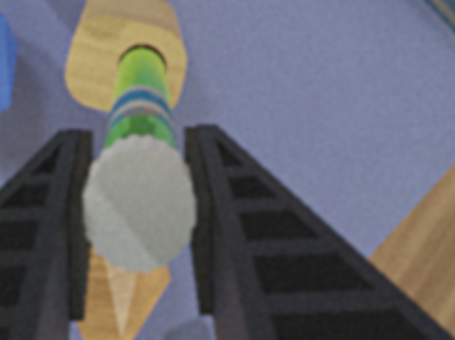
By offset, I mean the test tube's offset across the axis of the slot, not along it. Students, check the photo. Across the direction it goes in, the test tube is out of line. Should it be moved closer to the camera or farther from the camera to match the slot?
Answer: Farther

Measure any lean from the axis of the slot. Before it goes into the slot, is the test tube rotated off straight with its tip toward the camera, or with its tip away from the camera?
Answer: It's rotated with its tip away from the camera.

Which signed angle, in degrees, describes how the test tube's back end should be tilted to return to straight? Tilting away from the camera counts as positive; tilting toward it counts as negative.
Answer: +6°
